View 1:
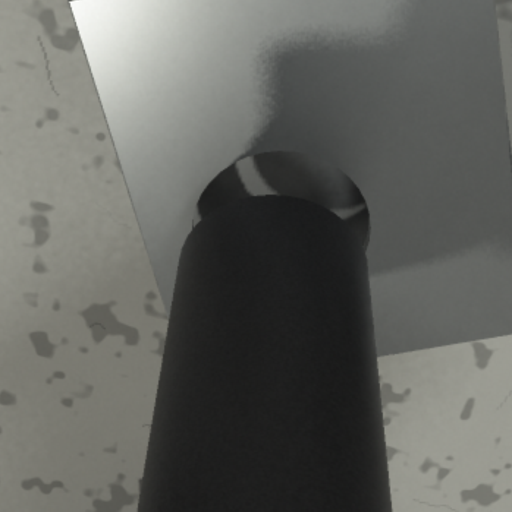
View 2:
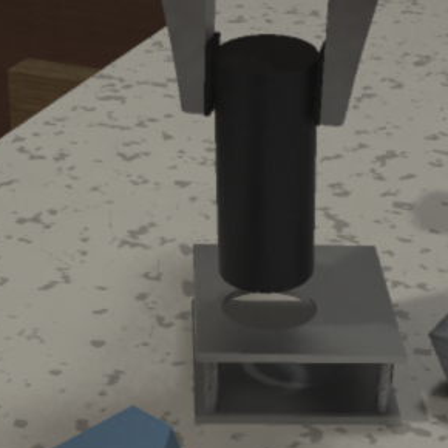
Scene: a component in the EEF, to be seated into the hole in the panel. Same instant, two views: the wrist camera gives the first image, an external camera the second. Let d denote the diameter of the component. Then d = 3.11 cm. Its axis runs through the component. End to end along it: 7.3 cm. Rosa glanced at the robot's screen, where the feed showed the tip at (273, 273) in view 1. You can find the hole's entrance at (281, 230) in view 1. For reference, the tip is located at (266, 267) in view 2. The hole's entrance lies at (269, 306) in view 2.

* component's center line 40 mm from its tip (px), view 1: (266, 466)
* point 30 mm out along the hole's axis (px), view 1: (285, 333)
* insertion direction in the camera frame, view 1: [0.00, -0.46, 0.89]
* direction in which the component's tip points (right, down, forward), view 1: [0.03, -0.53, 0.84]
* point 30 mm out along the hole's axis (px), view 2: (273, 223)
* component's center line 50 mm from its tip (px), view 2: (265, 126)
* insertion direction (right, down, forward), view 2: [-0.02, 0.86, 0.51]
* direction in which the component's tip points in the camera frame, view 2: [0.03, 0.82, 0.58]
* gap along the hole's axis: 13.9 mm
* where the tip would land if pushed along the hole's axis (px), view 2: (264, 305)
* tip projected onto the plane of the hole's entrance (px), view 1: (272, 229)
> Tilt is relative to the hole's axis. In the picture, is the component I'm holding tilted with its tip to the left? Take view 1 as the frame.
No
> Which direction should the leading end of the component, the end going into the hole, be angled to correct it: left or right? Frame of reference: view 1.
left
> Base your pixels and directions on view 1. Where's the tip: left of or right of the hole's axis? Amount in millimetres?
left, 1.6 mm
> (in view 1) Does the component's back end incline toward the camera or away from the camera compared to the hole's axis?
away
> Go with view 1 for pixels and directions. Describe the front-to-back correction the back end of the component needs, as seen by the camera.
Leaning toward the camera
